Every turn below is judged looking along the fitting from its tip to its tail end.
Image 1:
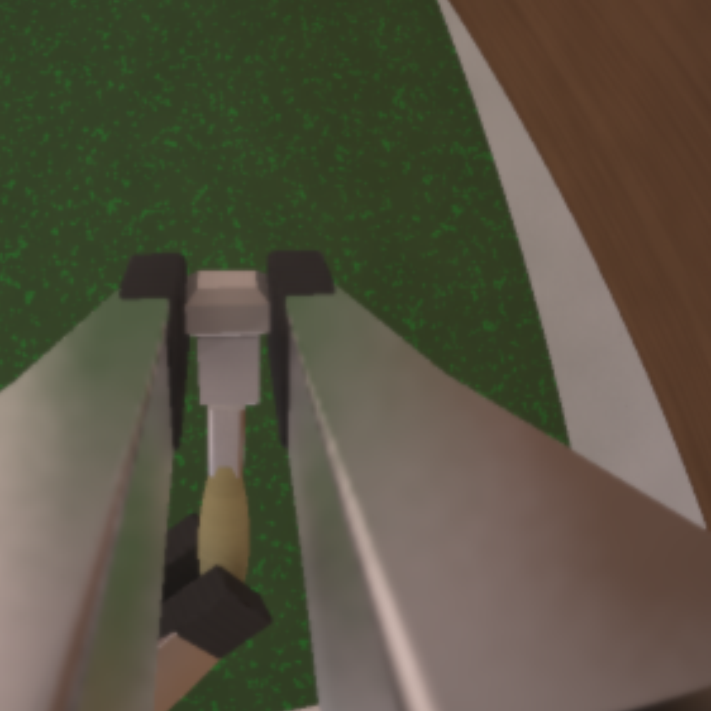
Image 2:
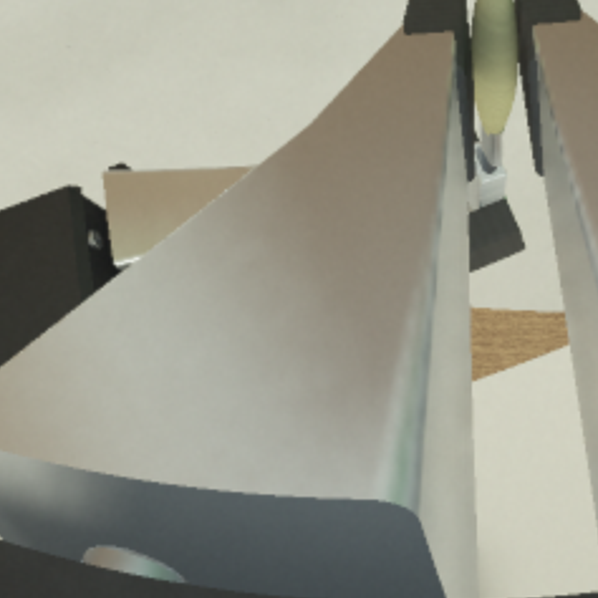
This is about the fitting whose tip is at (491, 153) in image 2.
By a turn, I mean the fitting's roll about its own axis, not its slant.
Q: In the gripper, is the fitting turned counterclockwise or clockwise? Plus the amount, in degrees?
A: 23.3° clockwise
